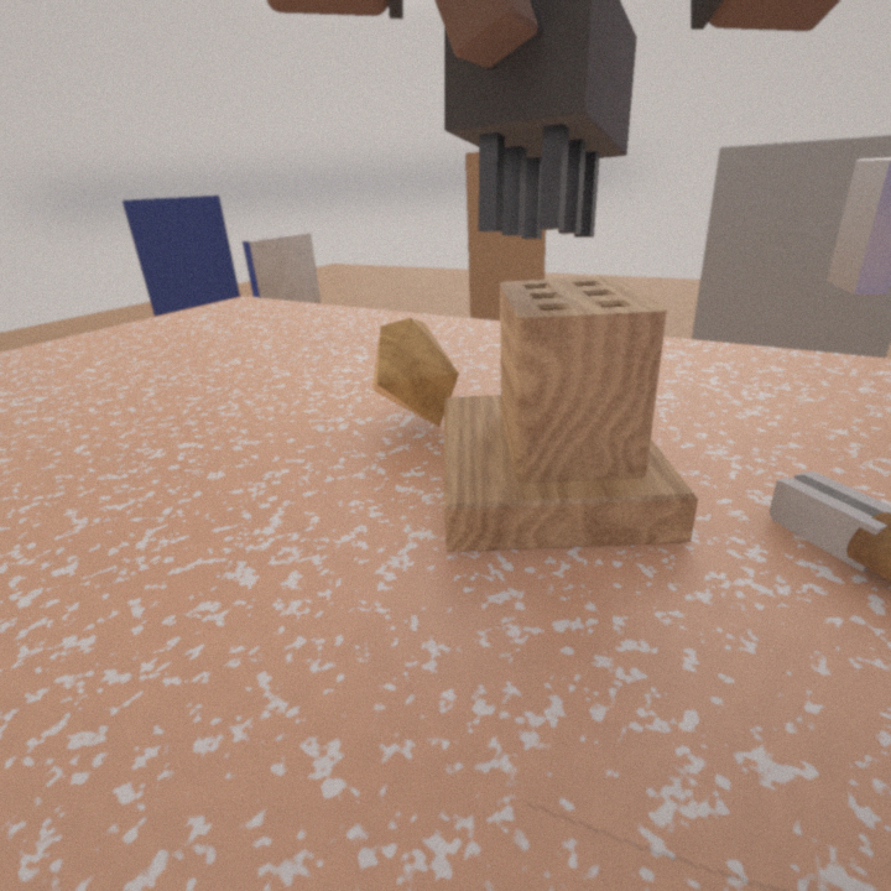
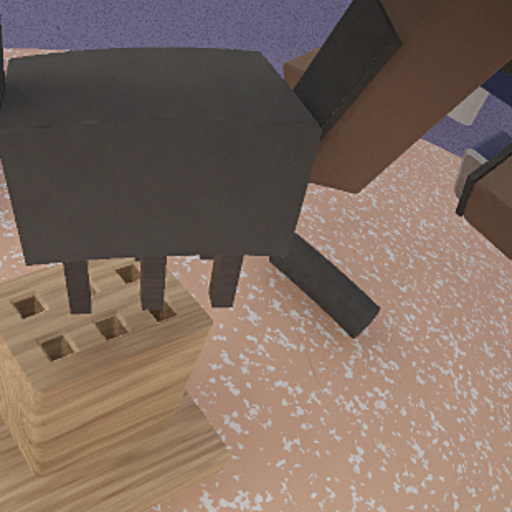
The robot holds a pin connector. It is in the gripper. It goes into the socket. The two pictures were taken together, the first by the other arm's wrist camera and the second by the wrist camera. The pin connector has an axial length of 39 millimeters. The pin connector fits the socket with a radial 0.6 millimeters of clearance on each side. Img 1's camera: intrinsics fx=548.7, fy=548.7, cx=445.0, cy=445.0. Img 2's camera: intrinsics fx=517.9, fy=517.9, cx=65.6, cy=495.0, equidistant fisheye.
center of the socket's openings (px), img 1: (571, 294)
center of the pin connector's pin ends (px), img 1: (540, 234)
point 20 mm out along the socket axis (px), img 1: (576, 195)
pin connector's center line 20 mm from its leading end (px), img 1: (545, 124)
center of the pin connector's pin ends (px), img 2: (147, 277)
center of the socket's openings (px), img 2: (96, 305)
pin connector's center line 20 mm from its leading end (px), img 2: (149, 186)
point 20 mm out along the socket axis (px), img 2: (107, 227)
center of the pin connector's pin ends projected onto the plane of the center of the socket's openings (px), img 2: (135, 325)
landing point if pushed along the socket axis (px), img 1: (538, 299)
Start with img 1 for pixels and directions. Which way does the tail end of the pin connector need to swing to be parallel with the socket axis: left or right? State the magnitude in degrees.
left, 1 degree
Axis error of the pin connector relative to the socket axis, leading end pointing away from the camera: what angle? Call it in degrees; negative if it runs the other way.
-9
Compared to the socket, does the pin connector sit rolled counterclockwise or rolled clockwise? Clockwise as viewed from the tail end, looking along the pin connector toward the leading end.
clockwise
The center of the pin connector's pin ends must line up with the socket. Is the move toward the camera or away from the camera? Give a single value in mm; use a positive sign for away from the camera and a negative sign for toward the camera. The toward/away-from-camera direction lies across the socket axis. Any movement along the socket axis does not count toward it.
5.7
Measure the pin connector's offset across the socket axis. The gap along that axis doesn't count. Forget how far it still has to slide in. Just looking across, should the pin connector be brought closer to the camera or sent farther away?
farther away
